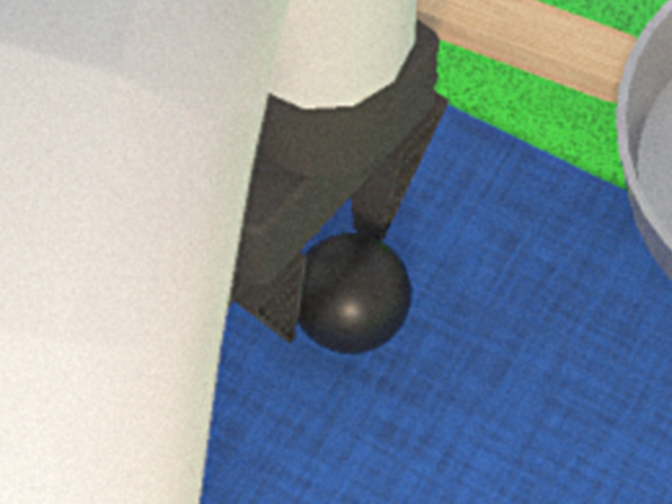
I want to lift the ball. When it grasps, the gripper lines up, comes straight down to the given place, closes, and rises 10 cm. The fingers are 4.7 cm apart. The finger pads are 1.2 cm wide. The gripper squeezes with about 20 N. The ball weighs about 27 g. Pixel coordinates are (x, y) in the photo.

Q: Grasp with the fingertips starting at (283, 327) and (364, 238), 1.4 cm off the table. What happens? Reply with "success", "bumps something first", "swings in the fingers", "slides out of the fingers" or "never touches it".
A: success
